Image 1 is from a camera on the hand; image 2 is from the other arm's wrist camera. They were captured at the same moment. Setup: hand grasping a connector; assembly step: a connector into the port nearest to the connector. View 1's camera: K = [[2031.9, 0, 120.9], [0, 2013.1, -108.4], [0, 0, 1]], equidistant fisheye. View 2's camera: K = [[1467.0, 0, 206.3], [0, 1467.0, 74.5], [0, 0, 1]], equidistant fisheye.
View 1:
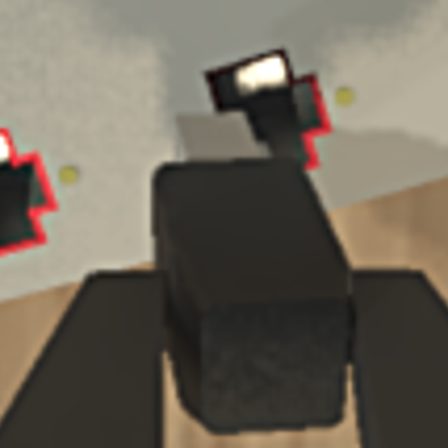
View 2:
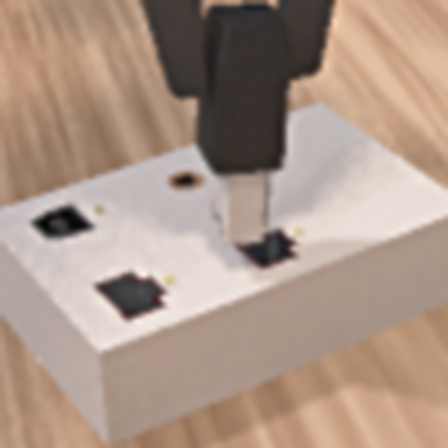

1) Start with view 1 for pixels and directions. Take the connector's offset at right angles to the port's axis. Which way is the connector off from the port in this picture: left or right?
left

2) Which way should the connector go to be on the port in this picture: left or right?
right

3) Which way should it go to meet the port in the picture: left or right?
Right

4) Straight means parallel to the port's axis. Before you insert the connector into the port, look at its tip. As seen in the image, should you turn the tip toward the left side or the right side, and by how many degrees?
The right side, 5 degrees

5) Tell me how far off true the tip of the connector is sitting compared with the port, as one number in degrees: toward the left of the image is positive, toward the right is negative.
5°

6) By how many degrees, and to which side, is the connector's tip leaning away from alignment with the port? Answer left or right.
5 degrees, left

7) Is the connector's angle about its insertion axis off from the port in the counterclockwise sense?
No.

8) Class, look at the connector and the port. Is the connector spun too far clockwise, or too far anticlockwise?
clockwise

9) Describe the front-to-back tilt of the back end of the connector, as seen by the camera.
Leaning toward the camera

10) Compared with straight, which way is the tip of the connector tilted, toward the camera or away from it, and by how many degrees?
Away from the camera, 2°

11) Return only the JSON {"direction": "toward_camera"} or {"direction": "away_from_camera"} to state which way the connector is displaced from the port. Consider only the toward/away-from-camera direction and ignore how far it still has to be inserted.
{"direction": "away_from_camera"}

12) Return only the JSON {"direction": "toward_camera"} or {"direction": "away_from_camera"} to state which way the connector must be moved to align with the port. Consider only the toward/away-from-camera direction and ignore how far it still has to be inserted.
{"direction": "toward_camera"}
